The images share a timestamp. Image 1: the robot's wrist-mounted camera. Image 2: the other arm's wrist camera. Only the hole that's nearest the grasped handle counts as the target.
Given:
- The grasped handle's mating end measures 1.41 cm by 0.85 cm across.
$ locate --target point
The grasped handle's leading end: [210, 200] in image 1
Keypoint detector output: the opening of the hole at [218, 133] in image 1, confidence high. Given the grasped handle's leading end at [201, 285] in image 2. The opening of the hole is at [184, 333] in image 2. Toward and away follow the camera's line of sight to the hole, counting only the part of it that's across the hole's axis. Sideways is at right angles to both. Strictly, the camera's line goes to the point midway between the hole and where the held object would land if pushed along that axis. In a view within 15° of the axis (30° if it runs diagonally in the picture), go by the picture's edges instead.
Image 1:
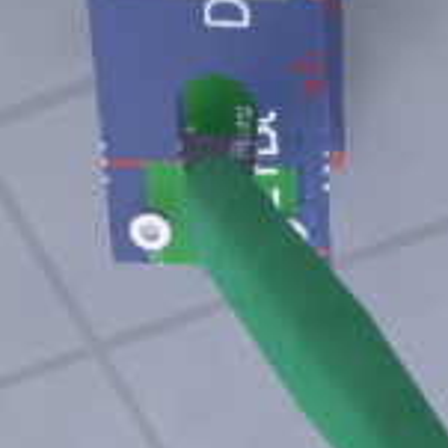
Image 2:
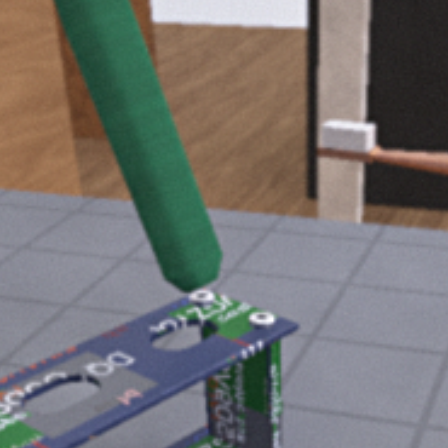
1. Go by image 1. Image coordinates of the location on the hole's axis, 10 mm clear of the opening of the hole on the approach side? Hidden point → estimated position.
[208, 163]
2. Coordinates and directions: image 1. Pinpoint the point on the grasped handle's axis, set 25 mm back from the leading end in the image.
[266, 272]
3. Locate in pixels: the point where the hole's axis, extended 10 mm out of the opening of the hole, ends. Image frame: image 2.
[180, 287]
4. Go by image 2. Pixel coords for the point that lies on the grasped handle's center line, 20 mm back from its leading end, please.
[162, 186]
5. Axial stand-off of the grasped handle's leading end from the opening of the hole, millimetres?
9 mm
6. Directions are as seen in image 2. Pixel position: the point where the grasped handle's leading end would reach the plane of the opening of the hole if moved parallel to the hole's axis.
[203, 325]
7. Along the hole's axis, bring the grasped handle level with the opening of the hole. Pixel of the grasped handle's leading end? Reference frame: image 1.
[219, 173]
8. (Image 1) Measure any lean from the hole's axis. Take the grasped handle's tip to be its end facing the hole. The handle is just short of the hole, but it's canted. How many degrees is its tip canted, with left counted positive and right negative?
+18.6°
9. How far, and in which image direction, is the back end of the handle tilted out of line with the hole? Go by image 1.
18.6° to the right
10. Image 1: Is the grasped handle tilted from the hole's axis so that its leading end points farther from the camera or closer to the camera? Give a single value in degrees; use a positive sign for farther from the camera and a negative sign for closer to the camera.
10.9
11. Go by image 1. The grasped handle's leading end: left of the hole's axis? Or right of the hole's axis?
Right
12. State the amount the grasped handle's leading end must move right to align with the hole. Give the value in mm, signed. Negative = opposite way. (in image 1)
-2
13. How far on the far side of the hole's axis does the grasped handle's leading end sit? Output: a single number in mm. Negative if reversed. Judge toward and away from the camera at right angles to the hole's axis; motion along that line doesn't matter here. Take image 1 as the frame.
5
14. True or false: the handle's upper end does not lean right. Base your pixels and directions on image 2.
true
